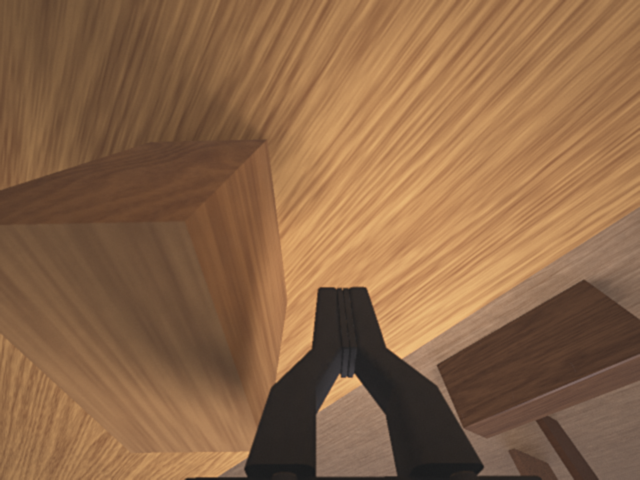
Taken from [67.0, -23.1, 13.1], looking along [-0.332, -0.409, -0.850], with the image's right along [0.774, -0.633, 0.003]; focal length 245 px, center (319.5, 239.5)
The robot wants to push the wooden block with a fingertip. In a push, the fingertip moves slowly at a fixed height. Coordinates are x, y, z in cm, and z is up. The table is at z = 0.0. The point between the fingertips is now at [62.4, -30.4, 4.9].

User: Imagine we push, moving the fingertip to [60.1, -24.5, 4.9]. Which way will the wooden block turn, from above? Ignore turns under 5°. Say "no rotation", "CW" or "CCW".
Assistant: CCW

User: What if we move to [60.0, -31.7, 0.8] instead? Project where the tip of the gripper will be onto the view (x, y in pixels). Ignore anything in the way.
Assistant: [319, 283]

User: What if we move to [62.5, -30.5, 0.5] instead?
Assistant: [339, 249]
